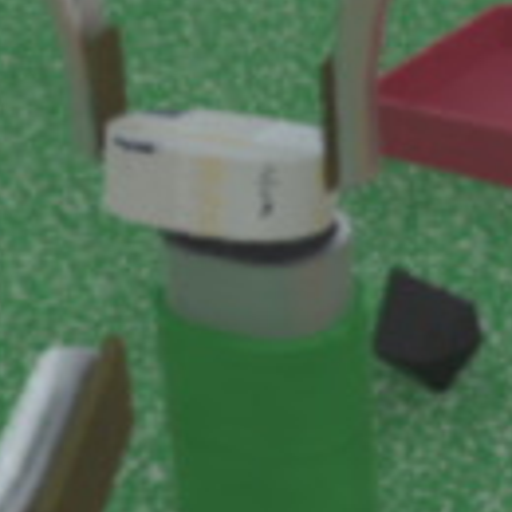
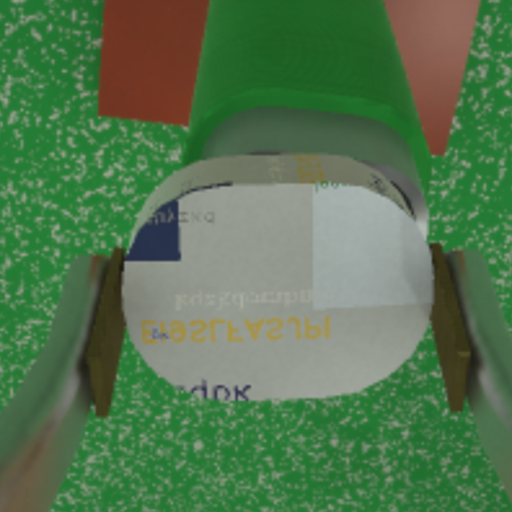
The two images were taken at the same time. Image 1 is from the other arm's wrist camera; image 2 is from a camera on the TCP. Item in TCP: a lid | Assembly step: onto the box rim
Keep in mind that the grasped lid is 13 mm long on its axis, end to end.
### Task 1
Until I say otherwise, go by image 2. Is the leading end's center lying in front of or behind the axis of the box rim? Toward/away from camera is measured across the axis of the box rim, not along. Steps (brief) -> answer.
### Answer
Image 2: leading end at (274, 257), box rim at (310, 229)
Image 1: leading end at (220, 209), box rim at (254, 227)
Let g be the gap along the axis, d the offset away from image 2's camera, and s the offset to the right in image 2
s ≈ -5.1 mm
In image 2 it looks 3.6 mm out along the axis: 0.56 g + 0.83 d + 0.03 s = 3.6
In image 1 it looks 3.5 mm out along the axis: 0.88 g - 0.44 d - 0.19 s = 3.5
Solving: g = 3.8 mm, d = 1.9 mm
Answer: behind
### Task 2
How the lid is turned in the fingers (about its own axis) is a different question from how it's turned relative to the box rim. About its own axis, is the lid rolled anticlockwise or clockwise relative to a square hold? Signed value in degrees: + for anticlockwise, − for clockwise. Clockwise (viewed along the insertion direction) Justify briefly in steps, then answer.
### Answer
Across its leading end, its midline runs from (132, 261) to (414, 251)
Square in the fingers, that would run from (132, 260) to (414, 252)
So it's rolled about 0°
Answer: 0
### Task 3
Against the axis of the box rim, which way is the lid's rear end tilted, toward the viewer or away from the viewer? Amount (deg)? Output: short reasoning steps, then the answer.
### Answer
If it were straight, the lid would be seen about 36° from end-on
It's seen about 22° from end-on
Its rear end leans 36 - 22 = 14° toward the viewer, so its leading end points away from the viewer
Answer: toward, 14°
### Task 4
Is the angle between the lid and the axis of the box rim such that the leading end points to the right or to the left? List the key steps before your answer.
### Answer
Leading end at (274, 257)
10 mm back along its center line: (278, 287)
If it were straight, that would be at (274, 303)
The difference has a component of 4.1 px to the right
At about 7.89 px/mm, that's 4.1 / 7.89 = 0.5 mm
Its rear end leans asin(0.5 / 10) = 3° that way, so its leading end points to the left
Answer: left
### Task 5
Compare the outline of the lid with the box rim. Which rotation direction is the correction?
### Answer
Clockwise
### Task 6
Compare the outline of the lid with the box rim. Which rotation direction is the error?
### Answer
Counterclockwise
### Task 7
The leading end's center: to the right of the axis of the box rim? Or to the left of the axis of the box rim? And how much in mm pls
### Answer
left, 5.1 mm
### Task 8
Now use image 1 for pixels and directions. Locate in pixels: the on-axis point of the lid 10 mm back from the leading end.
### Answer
(223, 151)
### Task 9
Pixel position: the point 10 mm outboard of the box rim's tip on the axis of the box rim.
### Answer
(250, 174)
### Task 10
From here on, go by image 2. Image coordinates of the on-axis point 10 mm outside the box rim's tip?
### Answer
(313, 272)
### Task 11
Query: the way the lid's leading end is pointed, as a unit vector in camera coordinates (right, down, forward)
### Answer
[-0.04, -0.20, 0.98]
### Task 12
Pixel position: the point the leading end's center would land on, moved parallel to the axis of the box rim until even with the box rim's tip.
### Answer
(274, 242)
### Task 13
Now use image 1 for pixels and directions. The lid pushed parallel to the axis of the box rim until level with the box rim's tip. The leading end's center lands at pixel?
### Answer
(222, 229)
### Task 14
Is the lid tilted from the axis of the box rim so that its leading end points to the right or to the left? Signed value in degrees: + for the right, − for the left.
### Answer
-8
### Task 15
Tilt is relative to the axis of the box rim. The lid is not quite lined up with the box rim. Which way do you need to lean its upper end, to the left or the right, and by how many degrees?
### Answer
To the left, 8°
